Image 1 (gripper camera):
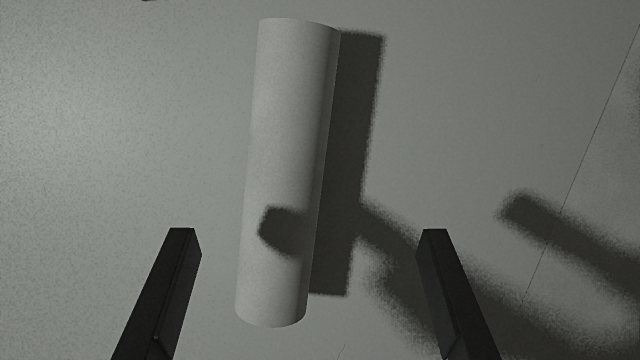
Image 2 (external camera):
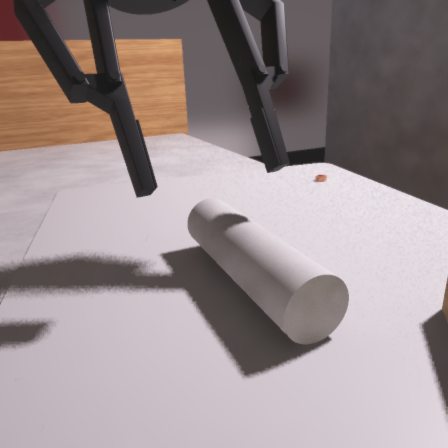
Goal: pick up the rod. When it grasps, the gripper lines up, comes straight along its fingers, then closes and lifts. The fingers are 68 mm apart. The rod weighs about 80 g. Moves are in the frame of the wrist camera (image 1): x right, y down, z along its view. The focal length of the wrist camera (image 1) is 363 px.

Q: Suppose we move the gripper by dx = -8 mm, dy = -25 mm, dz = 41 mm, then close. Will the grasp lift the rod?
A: Yes
